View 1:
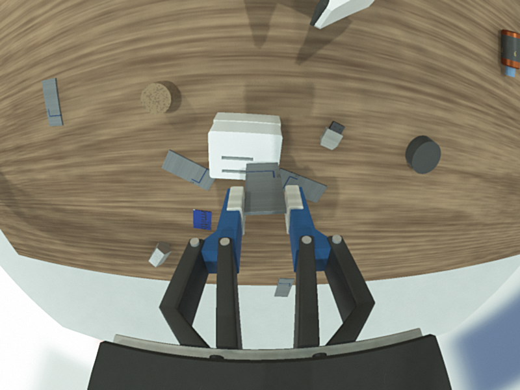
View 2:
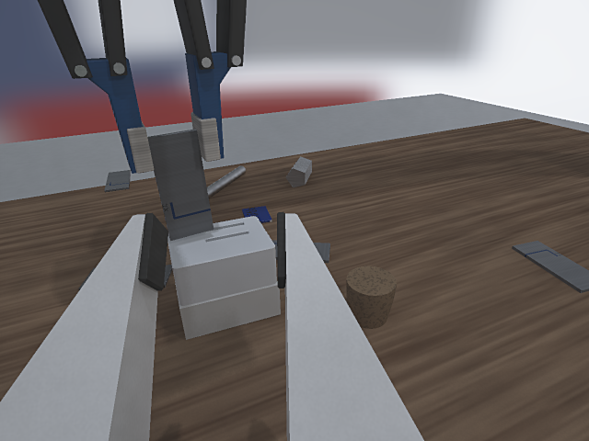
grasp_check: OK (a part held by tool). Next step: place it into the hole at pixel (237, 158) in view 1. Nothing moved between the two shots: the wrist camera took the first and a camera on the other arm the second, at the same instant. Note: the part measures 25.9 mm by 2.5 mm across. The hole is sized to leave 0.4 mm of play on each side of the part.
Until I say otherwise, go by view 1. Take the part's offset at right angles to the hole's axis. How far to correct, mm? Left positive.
20.5 mm
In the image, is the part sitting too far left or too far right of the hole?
Right
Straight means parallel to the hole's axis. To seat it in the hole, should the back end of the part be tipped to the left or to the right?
left
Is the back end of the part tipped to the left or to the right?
right
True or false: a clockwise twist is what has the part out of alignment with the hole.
False
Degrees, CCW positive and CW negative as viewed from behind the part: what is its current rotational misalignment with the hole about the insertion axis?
6°
